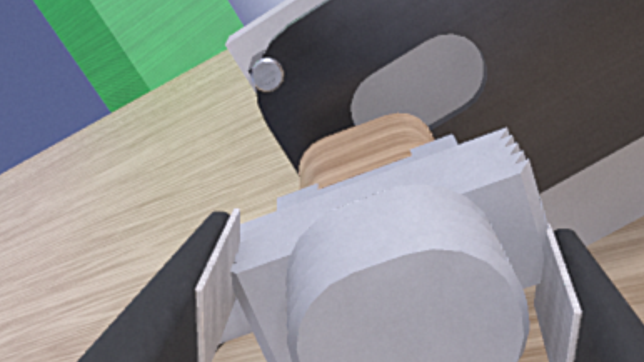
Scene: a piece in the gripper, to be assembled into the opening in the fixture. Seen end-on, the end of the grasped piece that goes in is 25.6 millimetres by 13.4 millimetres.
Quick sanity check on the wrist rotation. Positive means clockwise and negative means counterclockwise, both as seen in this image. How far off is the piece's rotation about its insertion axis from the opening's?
11°
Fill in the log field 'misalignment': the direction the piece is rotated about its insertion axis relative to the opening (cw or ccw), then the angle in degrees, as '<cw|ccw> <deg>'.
cw 11
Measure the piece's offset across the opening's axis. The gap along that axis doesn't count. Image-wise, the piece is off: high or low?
Low
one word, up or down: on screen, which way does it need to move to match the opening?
up
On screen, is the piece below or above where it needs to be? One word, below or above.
below
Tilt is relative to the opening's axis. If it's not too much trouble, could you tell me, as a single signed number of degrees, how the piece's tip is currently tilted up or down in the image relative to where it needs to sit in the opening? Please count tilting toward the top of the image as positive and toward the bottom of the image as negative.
+4°
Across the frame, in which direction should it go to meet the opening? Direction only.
right
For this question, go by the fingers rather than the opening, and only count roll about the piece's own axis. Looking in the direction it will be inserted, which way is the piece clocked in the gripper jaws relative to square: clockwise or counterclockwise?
Counterclockwise
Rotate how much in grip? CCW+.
-21°
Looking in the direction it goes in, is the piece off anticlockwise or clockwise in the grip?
anticlockwise
